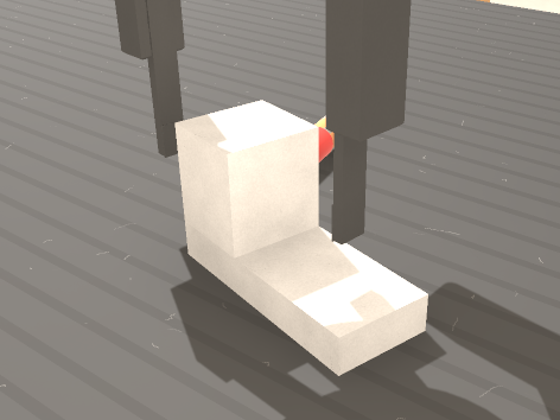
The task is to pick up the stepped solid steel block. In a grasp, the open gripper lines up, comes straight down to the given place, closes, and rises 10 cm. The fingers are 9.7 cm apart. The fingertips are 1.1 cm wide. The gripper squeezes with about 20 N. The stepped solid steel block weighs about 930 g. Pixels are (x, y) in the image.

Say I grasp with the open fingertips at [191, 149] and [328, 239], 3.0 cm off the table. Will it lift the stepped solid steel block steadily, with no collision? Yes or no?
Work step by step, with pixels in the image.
Way in: clear.
The fingers overlap it by 2.7 cm from their tips.
Width at the pads: 3.6 cm
Once gripped, the pads press on it head-on.
Weight: about 930 g
Center of mass: [272, 223], 1.4 cm horizontally from the middle of where it's gripped
The pads can hold that.
Answer: Yes
